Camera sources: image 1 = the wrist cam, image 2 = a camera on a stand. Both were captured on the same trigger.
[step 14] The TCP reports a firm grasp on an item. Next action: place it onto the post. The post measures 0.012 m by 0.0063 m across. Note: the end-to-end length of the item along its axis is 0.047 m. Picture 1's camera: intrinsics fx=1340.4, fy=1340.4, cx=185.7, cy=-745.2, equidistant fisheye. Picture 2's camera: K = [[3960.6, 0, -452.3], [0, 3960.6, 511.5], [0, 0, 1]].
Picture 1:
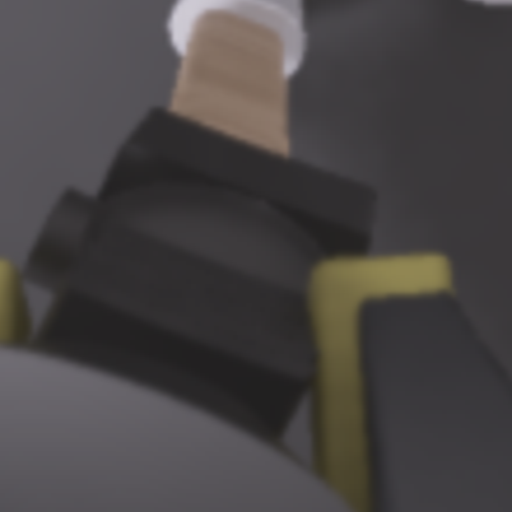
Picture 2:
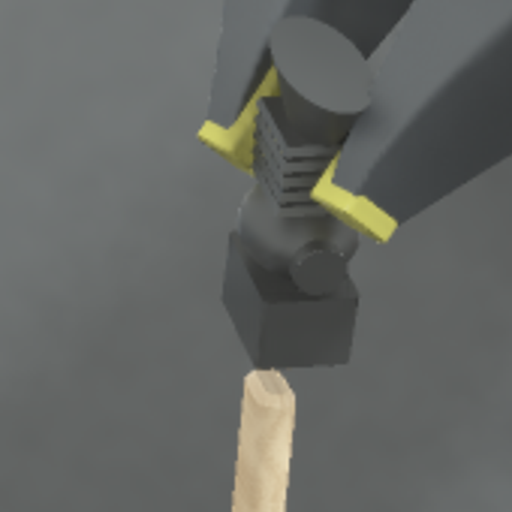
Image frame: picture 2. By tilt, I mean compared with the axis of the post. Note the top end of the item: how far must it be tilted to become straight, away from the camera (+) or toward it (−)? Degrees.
6°
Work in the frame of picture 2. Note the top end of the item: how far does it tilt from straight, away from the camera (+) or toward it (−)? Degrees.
-6°
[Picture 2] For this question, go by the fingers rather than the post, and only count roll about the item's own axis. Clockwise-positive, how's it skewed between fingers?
+22°
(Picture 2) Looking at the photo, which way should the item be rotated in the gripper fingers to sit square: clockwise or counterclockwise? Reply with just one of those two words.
counterclockwise
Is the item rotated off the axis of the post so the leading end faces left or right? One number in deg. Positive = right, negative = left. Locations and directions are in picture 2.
-2
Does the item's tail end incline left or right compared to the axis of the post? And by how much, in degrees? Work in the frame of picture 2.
2° right
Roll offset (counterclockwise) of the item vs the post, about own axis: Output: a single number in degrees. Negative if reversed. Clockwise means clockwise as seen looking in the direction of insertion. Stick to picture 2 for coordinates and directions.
2
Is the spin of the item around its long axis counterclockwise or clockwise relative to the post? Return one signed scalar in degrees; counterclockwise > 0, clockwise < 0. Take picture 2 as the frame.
2
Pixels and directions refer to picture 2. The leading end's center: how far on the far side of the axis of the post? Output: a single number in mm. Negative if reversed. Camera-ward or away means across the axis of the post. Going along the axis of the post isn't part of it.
2.3
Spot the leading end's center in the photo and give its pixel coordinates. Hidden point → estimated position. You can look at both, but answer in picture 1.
(232, 219)
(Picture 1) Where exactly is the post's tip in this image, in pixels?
(224, 165)
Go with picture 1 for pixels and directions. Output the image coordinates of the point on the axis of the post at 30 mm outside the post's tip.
(209, 302)
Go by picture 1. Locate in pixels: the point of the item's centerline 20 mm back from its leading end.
(194, 305)
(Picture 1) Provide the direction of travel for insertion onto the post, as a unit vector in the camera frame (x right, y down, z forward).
[0.06, 0.32, 0.95]
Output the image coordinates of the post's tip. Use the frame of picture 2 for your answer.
(271, 381)
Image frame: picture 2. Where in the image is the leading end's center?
(284, 331)
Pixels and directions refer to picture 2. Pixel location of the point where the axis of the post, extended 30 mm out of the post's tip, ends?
(289, 206)
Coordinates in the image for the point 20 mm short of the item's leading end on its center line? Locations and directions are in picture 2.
(299, 221)
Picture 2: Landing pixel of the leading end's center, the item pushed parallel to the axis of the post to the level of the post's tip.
(279, 375)
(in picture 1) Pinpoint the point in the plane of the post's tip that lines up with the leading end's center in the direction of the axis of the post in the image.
(234, 188)
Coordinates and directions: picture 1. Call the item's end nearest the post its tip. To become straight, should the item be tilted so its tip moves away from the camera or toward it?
It should be tilted so its tip moves toward the camera.
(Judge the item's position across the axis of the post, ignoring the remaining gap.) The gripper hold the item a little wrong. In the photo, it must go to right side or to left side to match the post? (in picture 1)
Left side
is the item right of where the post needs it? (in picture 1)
yes
